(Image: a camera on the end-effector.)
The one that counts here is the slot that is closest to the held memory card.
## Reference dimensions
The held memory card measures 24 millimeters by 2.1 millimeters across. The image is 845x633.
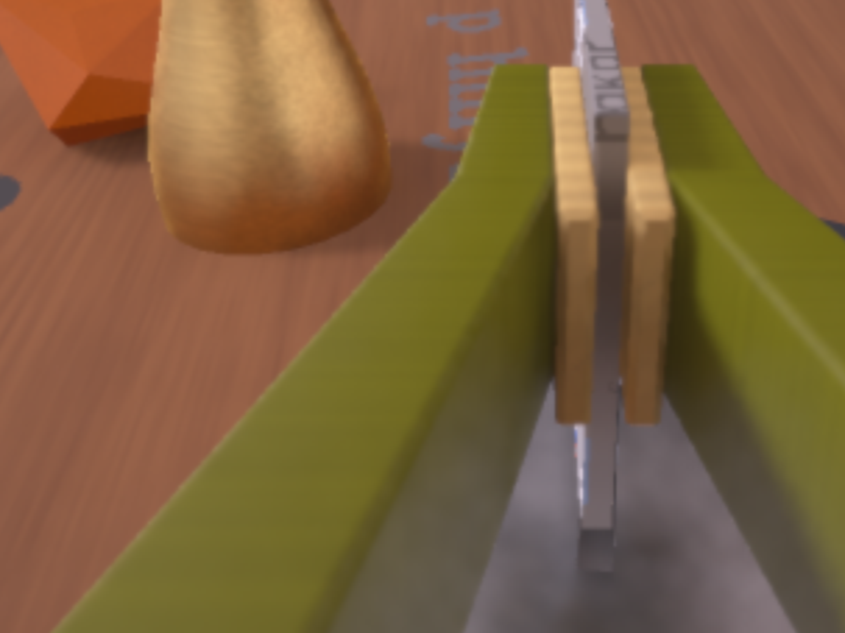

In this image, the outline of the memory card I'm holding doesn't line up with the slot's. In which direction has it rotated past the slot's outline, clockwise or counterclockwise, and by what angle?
Counterclockwise, 5.8°.
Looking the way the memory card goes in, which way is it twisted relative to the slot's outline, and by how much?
Counterclockwise, 5.8°
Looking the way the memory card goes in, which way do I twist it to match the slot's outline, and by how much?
Clockwise, 5.8°
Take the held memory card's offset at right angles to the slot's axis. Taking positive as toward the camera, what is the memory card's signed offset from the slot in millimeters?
-1 mm
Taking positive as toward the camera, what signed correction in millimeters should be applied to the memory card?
+1 mm
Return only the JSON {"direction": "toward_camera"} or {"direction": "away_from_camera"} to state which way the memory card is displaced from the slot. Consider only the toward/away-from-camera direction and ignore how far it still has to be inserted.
{"direction": "away_from_camera"}
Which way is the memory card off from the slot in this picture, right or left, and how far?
Left, 1 mm
